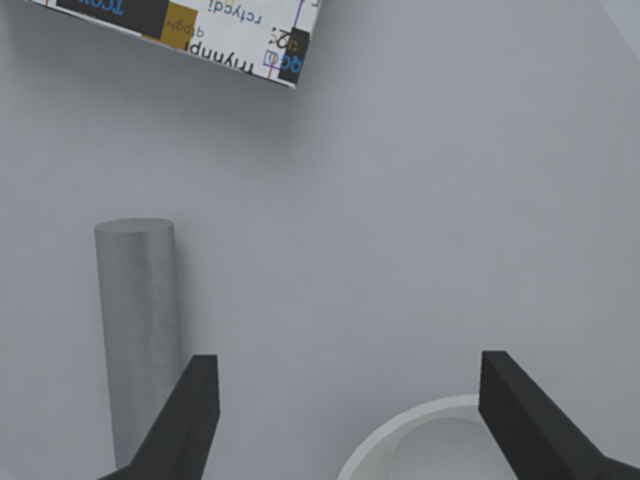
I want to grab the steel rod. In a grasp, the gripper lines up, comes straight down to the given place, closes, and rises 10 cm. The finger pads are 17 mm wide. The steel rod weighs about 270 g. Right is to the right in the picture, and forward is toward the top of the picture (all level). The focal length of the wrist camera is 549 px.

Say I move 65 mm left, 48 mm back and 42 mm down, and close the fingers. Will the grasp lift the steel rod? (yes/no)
yes
